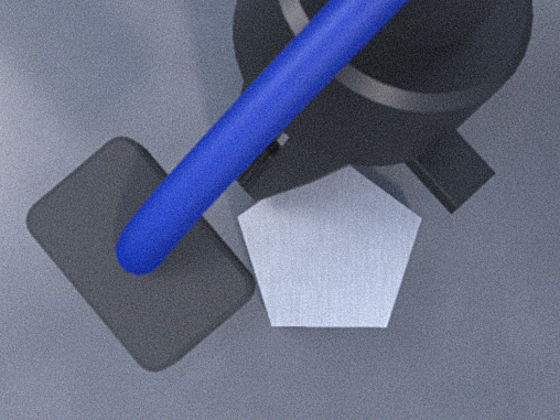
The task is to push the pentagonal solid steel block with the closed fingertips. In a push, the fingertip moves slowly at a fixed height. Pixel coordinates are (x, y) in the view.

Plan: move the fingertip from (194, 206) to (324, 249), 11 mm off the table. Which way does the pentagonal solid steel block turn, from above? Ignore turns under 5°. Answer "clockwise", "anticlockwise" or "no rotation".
no rotation
